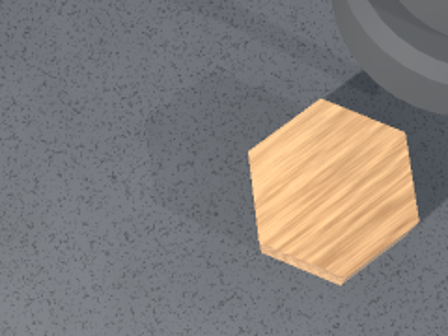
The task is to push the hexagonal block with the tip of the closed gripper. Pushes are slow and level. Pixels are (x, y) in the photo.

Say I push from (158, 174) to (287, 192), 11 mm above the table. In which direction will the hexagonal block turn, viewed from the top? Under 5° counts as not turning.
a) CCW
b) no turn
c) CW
b
